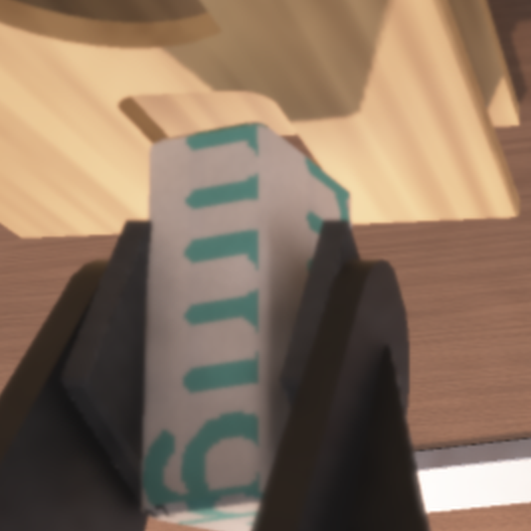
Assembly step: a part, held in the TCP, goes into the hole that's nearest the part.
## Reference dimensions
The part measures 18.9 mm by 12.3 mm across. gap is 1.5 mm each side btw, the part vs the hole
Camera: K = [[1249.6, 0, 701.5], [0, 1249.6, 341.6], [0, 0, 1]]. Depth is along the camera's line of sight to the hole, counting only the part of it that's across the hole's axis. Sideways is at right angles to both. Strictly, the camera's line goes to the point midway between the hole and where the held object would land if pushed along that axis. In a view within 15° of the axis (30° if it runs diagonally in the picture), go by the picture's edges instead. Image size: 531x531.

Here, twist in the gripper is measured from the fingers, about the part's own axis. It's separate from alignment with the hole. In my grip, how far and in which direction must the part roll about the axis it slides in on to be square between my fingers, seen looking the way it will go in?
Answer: 11° clockwise

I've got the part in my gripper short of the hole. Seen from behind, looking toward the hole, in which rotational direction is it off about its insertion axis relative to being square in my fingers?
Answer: Counter-clockwise
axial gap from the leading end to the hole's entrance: 5 mm
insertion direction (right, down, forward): [-0.05, -0.96, 0.28]

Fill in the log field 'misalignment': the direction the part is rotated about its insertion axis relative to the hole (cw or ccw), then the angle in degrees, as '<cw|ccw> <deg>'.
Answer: ccw 11

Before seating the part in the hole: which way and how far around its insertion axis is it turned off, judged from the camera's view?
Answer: counterclockwise 11°
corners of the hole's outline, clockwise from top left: (105, 96), (266, 89), (331, 181), (194, 186)

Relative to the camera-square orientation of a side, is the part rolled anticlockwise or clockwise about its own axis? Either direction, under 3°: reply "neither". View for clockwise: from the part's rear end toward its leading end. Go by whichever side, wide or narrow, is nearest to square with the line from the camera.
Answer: anticlockwise
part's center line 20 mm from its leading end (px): (256, 358)

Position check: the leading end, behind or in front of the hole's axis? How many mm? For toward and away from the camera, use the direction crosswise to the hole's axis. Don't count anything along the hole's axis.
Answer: 6 mm in front

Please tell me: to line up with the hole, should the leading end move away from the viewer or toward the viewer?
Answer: away

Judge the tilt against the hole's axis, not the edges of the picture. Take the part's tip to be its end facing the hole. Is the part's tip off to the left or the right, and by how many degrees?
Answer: The left, 3°

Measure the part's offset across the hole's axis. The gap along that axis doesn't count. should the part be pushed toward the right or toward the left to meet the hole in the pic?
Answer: toward the left
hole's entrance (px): (227, 142)
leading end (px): (256, 165)
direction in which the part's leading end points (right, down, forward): [-0.10, -0.96, 0.27]
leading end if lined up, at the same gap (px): (224, 185)
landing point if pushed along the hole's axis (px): (258, 121)
